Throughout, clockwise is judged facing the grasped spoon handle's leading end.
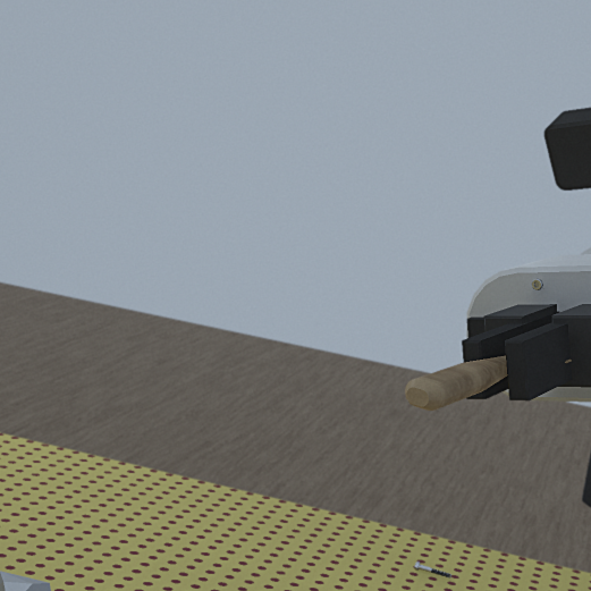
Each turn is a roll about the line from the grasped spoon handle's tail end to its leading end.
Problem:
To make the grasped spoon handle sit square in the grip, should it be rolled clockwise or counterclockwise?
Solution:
counterclockwise

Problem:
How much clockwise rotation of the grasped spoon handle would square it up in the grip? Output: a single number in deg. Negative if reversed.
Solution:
-14
